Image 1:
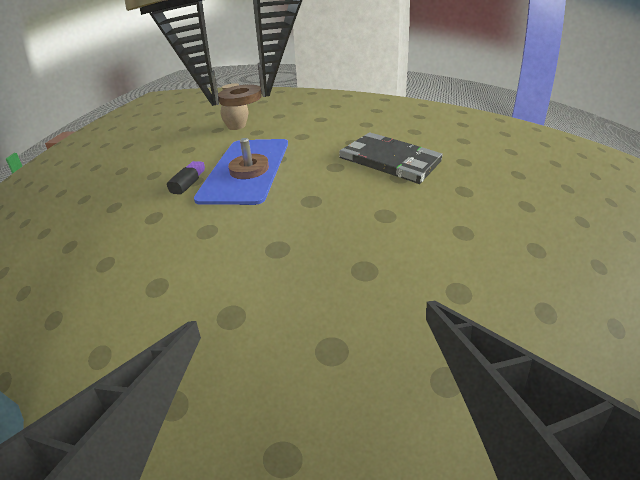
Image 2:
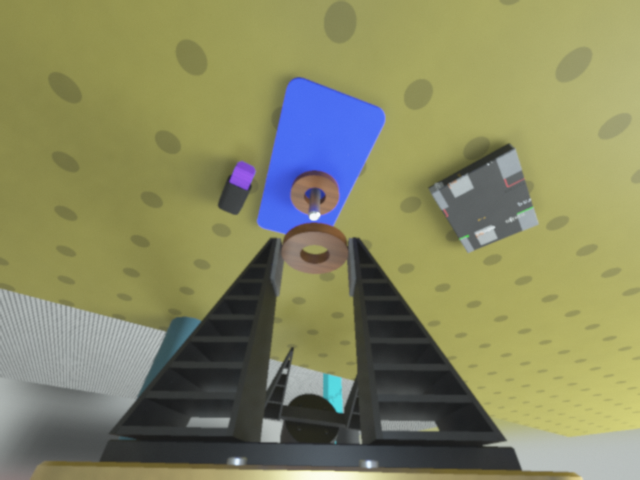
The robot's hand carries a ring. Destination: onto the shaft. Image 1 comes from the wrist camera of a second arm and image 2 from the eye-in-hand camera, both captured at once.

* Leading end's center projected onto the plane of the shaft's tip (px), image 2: (316, 207)
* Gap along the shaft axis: 33.3 mm
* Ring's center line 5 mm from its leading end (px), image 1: (239, 93)
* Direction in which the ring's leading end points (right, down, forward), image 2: [0.02, -0.74, 0.67]

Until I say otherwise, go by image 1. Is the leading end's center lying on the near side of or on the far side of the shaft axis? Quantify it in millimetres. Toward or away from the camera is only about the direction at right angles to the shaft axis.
7.8 mm to the far side

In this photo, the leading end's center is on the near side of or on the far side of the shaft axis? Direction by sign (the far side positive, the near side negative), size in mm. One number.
7.8
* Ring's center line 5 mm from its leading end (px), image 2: (314, 251)
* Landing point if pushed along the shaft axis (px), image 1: (246, 135)

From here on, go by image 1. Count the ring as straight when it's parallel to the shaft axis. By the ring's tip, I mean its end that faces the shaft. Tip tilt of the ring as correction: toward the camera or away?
As correction, the tip should be tilted 3° toward the camera.
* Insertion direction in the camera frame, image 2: [0.02, -0.70, 0.71]

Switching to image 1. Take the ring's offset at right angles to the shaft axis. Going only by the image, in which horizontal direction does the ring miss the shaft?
Rightward

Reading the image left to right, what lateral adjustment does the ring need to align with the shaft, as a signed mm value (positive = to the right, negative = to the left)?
-2.1 mm
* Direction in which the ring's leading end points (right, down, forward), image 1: [0.04, 0.71, 0.70]
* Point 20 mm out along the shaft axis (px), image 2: (312, 238)
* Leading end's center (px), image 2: (315, 244)
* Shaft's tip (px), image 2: (313, 216)
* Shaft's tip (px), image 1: (244, 139)
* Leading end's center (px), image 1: (240, 98)

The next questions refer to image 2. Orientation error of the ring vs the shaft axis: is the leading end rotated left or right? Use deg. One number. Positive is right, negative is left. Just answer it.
0

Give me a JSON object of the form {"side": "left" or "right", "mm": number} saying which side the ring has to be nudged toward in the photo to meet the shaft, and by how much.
{"side": "left", "mm": 1.5}

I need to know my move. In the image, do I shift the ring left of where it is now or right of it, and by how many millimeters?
Left of it, 1.5 mm
